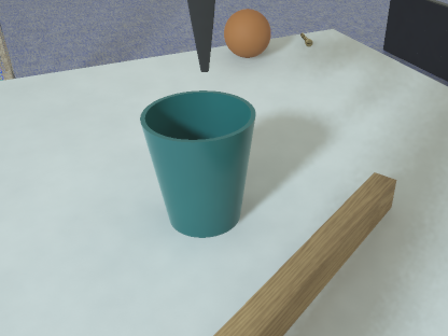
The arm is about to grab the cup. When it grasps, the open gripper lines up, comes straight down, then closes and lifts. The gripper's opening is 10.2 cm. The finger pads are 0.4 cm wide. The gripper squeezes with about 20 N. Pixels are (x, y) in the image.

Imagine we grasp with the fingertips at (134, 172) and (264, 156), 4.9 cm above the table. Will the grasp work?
Yes
